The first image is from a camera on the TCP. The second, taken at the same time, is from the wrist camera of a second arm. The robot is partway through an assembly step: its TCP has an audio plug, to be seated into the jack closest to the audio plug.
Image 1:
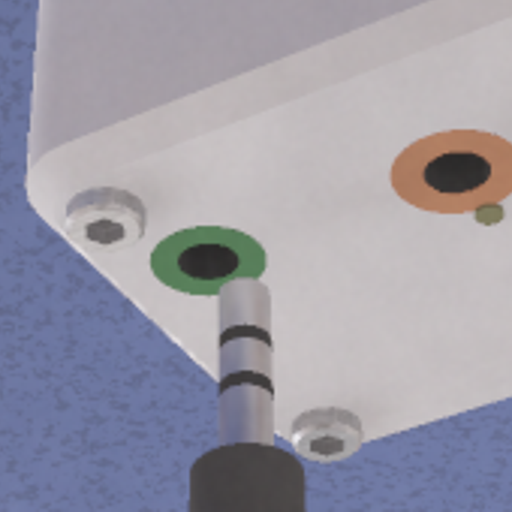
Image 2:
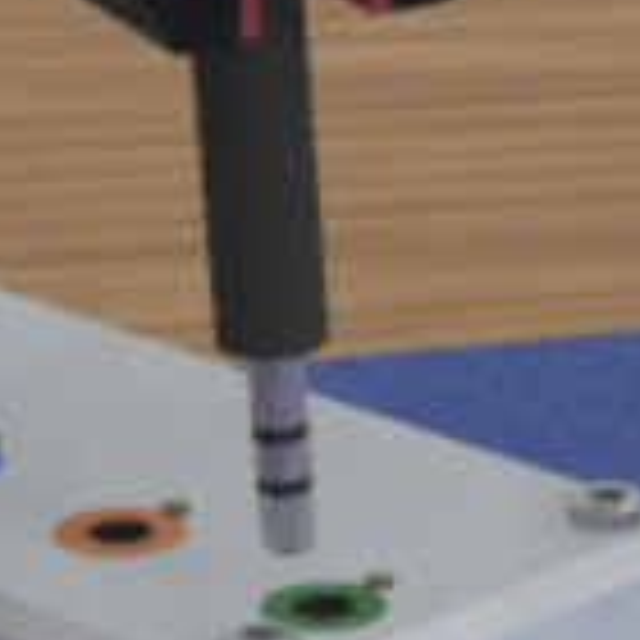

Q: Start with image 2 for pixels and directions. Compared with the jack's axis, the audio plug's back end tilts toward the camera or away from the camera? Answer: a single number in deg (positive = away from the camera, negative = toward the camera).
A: -1
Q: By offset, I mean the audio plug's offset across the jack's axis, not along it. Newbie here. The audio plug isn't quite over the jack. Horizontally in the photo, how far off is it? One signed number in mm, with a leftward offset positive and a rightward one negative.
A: +2.0 mm
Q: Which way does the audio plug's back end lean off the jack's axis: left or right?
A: left
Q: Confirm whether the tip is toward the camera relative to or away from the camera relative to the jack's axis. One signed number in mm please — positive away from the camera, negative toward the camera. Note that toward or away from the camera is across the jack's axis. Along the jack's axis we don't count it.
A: 1.9
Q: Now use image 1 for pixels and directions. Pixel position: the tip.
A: (244,288)
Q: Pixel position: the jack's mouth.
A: (208,261)
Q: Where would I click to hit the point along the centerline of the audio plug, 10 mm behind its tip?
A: (246,418)
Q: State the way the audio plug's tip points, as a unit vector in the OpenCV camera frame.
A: [0.00, -0.62, 0.78]
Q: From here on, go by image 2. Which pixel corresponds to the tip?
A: (289,548)
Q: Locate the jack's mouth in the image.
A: (323,606)
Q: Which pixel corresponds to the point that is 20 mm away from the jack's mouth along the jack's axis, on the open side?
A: (314,304)
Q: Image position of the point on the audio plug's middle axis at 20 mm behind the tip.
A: (265,247)
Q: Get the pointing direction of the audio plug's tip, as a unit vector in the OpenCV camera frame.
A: [0.06, 0.88, 0.47]
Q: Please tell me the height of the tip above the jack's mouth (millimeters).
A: 3.3
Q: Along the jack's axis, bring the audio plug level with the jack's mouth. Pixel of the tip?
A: (291,596)
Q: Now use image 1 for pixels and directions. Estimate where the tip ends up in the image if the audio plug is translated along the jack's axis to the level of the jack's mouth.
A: (242,247)
